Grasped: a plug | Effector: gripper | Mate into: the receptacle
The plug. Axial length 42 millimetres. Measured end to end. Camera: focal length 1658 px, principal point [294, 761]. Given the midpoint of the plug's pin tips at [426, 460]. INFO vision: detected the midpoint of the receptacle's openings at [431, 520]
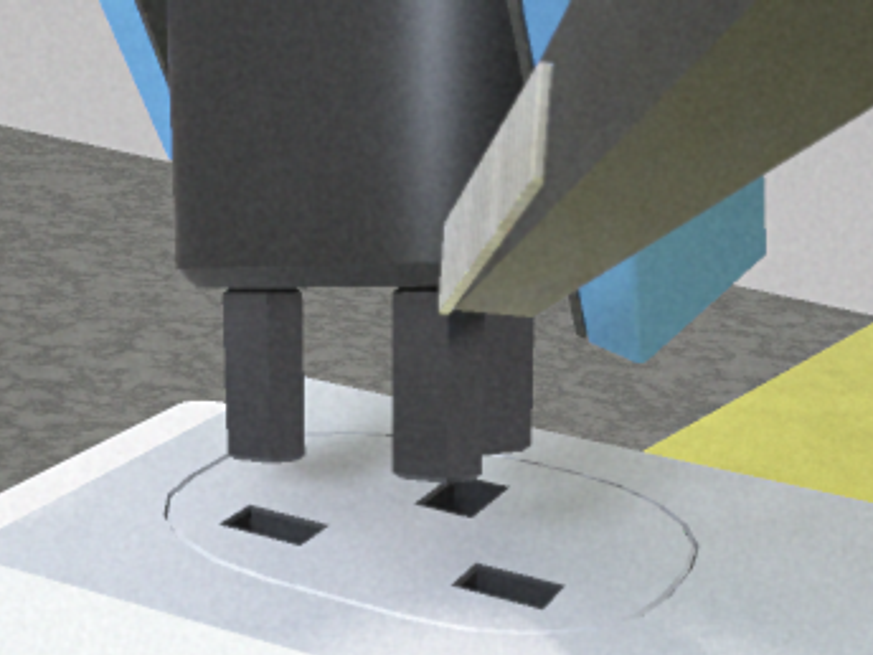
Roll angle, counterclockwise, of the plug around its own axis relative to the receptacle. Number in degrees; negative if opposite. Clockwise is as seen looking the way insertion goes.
-24
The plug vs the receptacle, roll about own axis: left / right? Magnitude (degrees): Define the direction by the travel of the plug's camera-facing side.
Left, 24 degrees
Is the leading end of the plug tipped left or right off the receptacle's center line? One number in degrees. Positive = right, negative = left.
6
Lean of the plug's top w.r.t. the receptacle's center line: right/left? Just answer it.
Left
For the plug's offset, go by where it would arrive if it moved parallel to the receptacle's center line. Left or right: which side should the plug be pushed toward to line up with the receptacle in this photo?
right
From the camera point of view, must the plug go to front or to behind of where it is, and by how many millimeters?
To front, 1.2 mm
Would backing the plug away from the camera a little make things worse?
Yes
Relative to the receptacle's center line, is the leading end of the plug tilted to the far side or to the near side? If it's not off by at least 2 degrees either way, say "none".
Near side
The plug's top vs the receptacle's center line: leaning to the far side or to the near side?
Far side
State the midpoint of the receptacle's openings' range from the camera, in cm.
15.1 cm
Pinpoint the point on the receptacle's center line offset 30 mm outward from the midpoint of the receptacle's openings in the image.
[471, 173]
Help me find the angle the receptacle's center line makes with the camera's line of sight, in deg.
68 degrees
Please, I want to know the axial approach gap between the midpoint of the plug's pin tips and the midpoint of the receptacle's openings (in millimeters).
5.1 mm
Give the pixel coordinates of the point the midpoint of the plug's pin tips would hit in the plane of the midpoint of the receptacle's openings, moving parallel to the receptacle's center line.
[420, 513]
